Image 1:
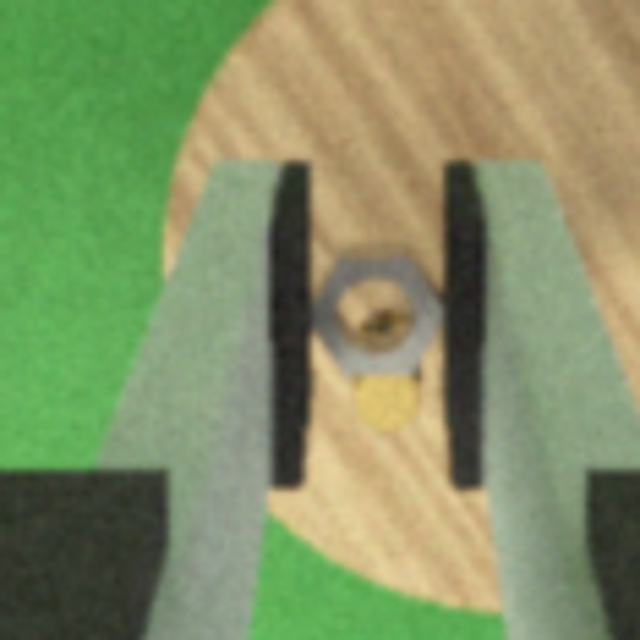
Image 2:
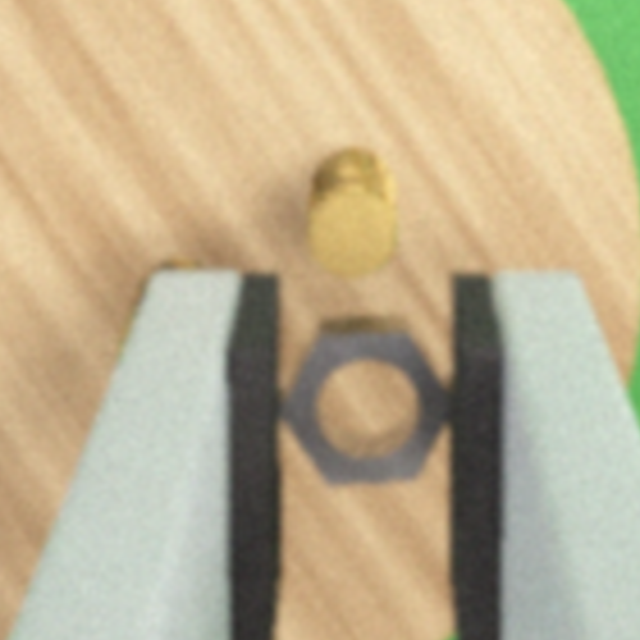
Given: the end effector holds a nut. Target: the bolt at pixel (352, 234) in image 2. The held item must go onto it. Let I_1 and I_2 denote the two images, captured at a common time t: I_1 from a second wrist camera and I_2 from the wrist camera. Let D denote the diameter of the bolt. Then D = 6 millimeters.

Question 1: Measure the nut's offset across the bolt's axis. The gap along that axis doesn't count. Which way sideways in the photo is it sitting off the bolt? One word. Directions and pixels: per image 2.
right

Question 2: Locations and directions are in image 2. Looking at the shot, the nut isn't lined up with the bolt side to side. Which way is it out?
Right

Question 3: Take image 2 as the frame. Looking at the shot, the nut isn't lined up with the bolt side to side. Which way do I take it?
Left

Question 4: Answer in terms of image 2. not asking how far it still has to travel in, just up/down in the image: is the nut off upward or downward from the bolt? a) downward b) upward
a
